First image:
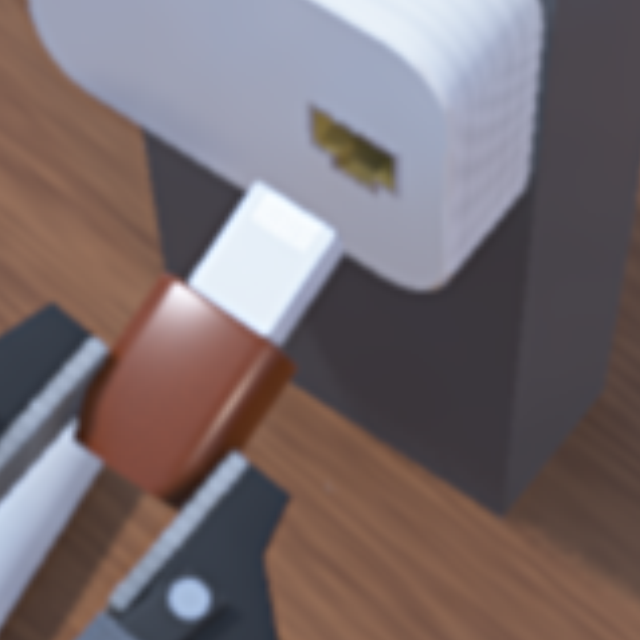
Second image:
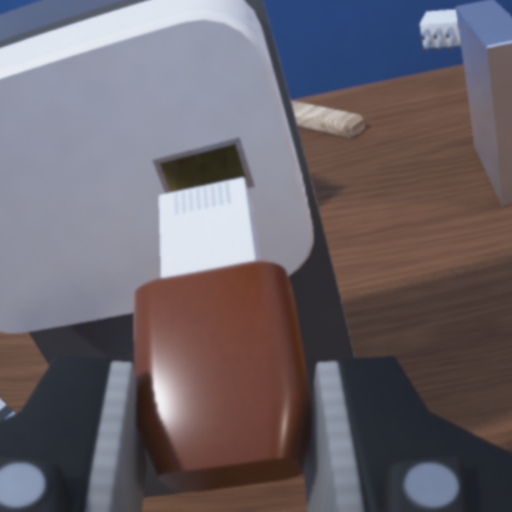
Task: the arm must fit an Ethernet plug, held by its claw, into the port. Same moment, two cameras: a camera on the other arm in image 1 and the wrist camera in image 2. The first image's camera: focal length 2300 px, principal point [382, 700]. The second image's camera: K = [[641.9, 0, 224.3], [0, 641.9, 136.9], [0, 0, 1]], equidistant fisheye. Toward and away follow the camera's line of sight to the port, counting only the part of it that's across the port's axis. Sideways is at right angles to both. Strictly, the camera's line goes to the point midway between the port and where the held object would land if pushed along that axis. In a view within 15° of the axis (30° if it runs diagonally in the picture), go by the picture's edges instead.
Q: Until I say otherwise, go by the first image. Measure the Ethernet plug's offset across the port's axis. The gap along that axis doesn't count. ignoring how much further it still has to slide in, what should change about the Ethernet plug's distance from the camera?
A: make it farther

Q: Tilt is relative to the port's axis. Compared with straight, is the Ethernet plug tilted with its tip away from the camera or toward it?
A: It's tilted with its tip toward the camera.

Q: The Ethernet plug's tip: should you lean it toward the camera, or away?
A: away
